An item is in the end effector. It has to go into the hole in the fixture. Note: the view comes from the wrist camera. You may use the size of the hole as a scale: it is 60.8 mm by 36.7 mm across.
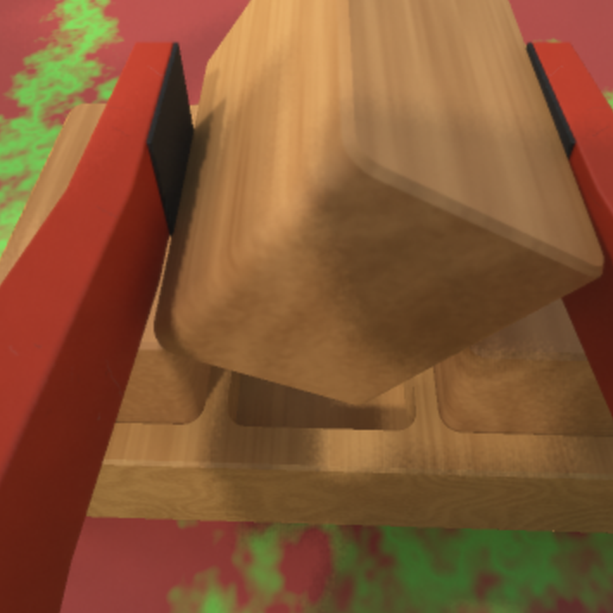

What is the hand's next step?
Swing the item's top 33 deg left and 4 deg farther from the camera, pivoting on its bottom. Move the item 8.7 mm right and 8.9 mm farther from the camera. Then slide it straight in.
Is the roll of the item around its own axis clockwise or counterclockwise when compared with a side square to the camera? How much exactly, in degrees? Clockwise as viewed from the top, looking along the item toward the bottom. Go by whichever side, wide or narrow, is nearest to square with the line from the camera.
Counterclockwise, 33 deg
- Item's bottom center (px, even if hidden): (277, 210)
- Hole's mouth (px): (323, 288)
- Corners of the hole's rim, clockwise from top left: (255, 186), (395, 189), (418, 431), (224, 425)
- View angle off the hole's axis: 33 deg
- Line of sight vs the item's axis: 46 deg
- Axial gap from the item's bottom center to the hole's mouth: 38.8 mm
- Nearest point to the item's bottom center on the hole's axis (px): (325, 171)
